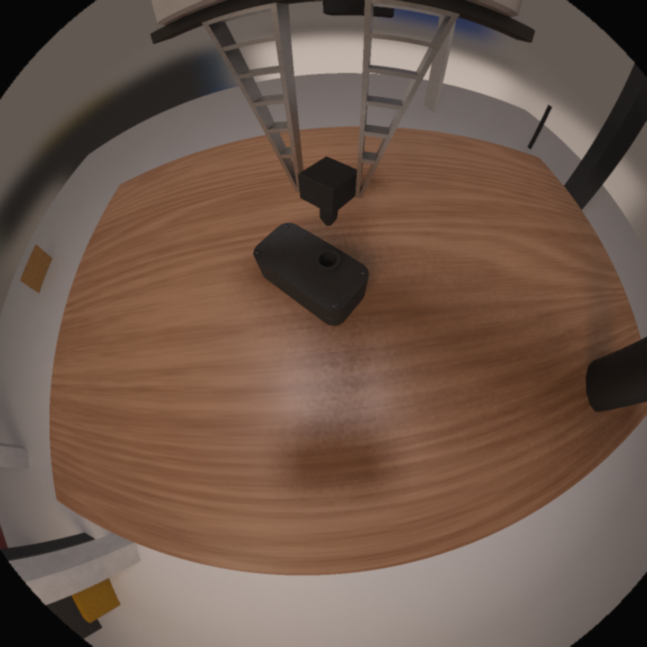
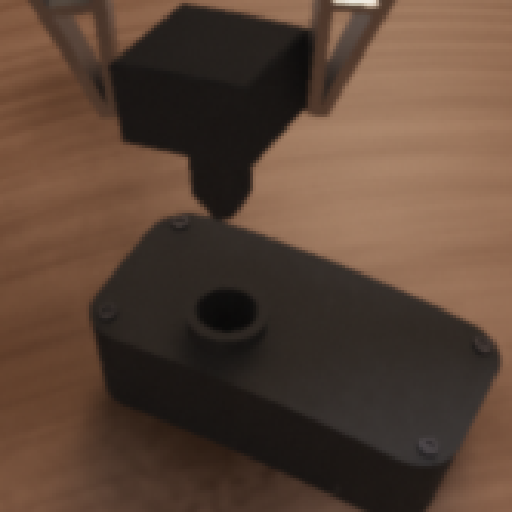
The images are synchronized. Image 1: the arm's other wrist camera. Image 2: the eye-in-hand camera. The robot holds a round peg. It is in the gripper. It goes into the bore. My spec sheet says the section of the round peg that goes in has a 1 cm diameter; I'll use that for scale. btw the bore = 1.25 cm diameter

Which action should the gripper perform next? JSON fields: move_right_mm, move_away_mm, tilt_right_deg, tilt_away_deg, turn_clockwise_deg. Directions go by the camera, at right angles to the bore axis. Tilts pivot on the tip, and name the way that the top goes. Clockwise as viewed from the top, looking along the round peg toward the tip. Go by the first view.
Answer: {"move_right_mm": -1.5, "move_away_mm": -2.8, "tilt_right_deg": -2, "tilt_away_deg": 2, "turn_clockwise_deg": 0}
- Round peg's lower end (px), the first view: (328, 223)
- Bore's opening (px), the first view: (327, 259)
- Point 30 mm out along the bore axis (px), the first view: (326, 229)
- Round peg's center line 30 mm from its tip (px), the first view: (329, 182)
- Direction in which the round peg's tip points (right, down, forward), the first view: [-0.02, 0.33, 0.94]
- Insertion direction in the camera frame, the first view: [0.02, 0.36, 0.93]
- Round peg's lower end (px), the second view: (223, 212)
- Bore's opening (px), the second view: (227, 309)
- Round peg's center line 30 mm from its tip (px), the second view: (213, 78)
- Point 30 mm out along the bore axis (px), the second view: (227, 208)
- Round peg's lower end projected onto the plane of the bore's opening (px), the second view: (223, 320)
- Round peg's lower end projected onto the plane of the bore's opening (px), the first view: (329, 255)

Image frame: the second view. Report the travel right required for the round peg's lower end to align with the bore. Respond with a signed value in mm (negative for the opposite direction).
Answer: 1

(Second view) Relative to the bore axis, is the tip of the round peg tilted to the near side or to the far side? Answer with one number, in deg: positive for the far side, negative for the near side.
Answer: -1.0
